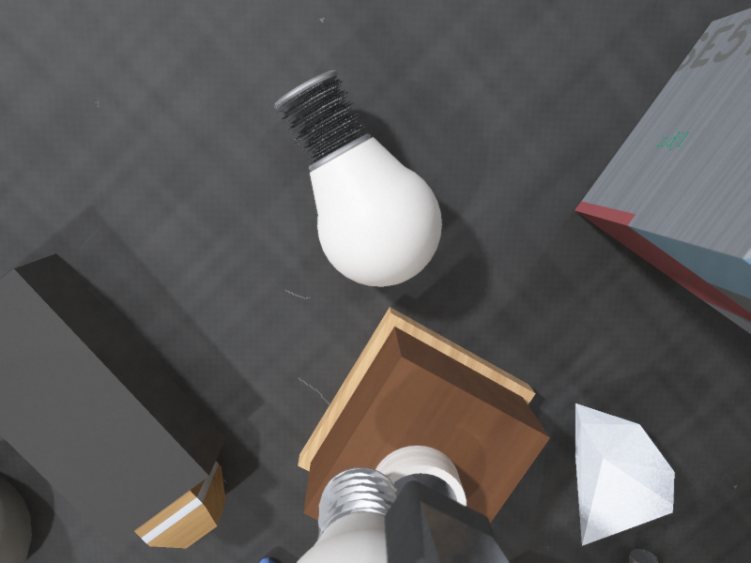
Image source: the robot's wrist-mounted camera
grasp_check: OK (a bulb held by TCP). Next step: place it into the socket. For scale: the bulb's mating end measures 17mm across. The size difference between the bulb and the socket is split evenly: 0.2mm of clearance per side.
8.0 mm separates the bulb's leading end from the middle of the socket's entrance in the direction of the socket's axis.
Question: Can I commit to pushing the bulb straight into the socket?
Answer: Not yet. Move the bulb 12.8 mm right and 8.5 mm away from the camera. Then guide it straight in.
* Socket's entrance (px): [419, 507]
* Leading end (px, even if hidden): [359, 501]
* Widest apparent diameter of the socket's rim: 77 px
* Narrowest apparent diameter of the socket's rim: 68 px
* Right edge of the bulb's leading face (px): [396, 497]
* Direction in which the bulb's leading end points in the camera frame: [-0.06, -0.19, 0.98]
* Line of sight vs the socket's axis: 35 degrees
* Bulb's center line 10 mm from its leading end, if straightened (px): [360, 532]
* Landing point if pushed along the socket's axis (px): [359, 480]
